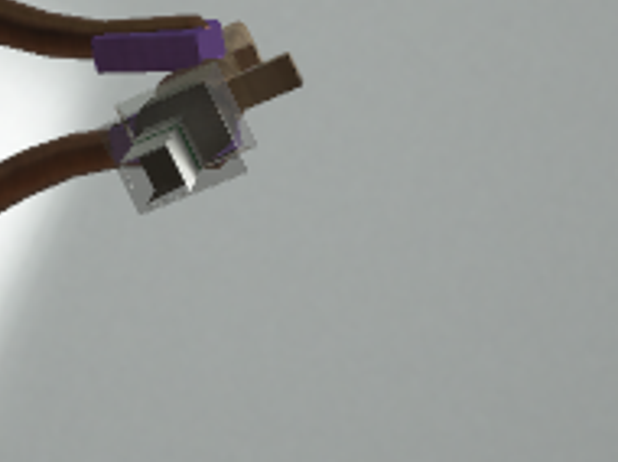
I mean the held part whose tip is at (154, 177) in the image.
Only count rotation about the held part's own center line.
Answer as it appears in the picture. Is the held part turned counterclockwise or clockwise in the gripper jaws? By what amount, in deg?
16 degrees counterclockwise
